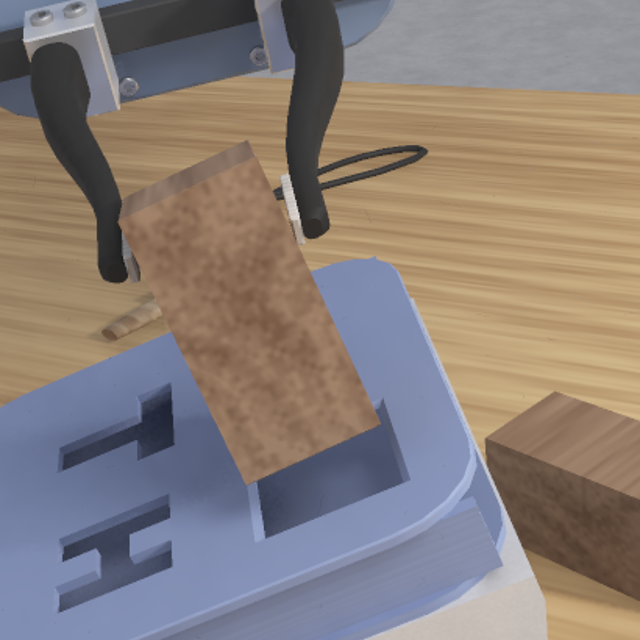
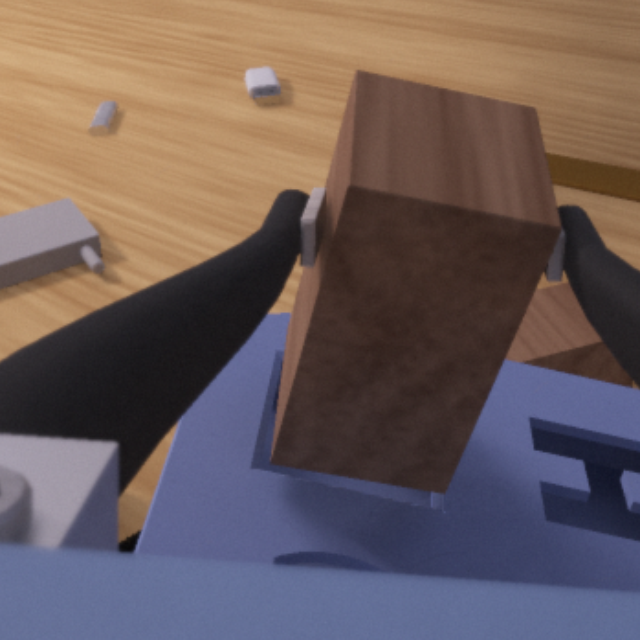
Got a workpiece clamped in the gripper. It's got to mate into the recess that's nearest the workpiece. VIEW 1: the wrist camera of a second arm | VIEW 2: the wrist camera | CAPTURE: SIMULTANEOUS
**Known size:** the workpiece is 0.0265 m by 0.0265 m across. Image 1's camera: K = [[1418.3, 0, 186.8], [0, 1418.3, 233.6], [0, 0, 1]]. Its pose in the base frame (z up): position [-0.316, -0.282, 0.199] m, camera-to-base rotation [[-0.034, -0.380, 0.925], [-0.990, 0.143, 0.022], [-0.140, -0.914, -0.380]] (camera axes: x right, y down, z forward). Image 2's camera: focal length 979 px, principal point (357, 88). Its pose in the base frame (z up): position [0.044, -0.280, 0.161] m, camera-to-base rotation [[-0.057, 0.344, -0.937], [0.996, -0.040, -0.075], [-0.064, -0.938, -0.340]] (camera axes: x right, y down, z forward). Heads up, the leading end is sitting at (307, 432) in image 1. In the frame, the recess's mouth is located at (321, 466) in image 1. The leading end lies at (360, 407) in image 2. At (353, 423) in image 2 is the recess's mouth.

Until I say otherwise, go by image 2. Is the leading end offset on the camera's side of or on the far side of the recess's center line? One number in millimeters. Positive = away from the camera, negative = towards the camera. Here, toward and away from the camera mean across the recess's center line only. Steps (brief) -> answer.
Image 2: leading end at (360, 407), recess at (353, 423)
Image 1: leading end at (307, 432), recess at (321, 466)
Let g be the gap along the axis, d the offset away from image 2's camera, and s the offset to the right in image 2
s ≈ 0.4 mm
In image 2 it looks 2.7 mm out along the axis: 0.78 g + 0.62 d = 2.7
In image 1 it looks 6.9 mm out along the axis: 0.85 g - 0.51 d + 0.13 s = 6.9
Solving: g = 6.1 mm, d = -3.3 mm
Answer: -3.3
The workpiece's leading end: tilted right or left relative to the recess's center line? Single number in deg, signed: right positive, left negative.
-2
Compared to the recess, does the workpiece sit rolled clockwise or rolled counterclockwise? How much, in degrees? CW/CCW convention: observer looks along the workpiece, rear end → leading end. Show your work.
Across its leading end, its midline runs from (278, 392) to (441, 421)
Matched to the recess, that would run from (279, 388) to (441, 426)
So it's rolled about 4° counterclockwise
Answer: 4° counterclockwise
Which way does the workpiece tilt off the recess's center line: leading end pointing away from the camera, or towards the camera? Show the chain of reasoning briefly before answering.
If it were straight, the workpiece would be seen about 52° from end-on
It's seen about 41° from end-on
Its rear end leans 52 - 41 = 11° towards the camera, so its leading end points away from the camera
Answer: Away
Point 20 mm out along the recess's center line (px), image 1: (279, 381)
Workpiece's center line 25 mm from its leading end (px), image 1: (251, 315)
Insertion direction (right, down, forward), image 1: [0.42, 0.84, 0.36]
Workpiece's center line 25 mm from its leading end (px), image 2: (398, 295)
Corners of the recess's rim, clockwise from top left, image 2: (283, 356), (431, 389), (434, 502), (260, 464)
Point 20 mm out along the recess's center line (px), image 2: (381, 322)
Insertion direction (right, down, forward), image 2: [-0.22, 0.91, 0.35]
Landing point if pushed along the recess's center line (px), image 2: (352, 437)
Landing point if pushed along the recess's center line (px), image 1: (319, 457)
